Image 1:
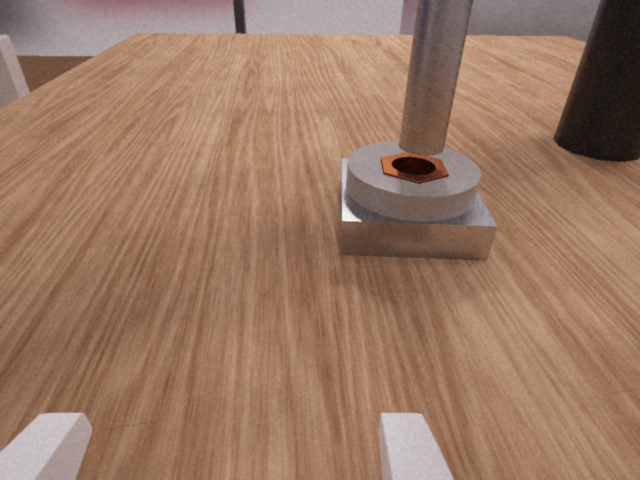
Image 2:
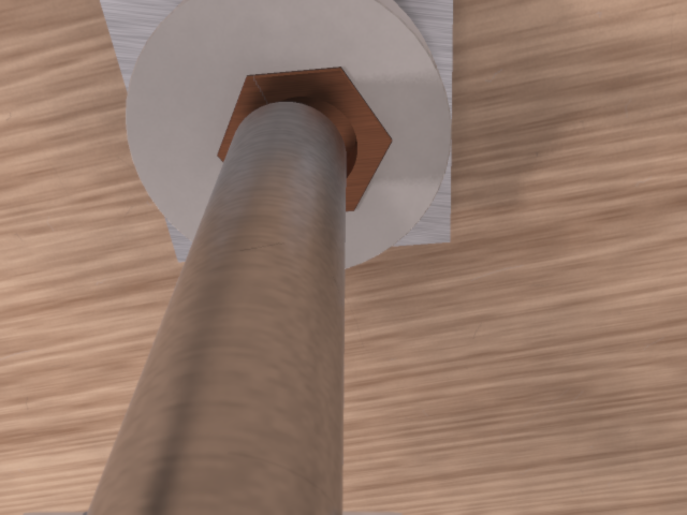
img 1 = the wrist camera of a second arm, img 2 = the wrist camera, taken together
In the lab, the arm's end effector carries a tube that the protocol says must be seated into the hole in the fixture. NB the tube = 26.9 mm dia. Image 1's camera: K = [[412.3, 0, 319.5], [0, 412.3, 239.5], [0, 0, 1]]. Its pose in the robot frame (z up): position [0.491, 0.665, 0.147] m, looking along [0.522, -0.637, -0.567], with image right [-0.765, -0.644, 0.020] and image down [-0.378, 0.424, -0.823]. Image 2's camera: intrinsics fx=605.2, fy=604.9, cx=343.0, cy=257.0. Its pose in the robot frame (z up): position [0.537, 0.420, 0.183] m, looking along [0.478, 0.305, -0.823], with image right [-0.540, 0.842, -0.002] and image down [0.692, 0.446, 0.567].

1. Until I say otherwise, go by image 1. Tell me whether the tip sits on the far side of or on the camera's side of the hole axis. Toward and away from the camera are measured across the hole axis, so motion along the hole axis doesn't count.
Far side

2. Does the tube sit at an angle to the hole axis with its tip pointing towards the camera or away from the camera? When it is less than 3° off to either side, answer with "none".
none

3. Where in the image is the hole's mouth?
x=413, y=165

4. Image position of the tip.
x=420, y=147

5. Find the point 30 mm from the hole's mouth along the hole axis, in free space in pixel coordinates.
x=421, y=117

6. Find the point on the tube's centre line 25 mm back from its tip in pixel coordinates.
x=427, y=105

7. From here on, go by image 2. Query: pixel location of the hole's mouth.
x=303, y=149

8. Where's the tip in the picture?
x=288, y=157

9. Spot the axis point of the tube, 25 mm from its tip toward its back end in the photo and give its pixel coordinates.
x=278, y=210

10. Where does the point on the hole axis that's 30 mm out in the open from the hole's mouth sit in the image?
x=296, y=208

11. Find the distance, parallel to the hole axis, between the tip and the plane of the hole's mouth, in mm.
11 mm

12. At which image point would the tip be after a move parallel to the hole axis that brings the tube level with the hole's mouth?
x=292, y=138

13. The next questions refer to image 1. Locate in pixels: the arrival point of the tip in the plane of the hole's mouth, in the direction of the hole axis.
x=418, y=163

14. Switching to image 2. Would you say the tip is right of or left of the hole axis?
Left

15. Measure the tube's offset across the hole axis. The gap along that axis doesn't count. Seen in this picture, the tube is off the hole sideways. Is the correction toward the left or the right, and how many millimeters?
Toward the right, 3 mm
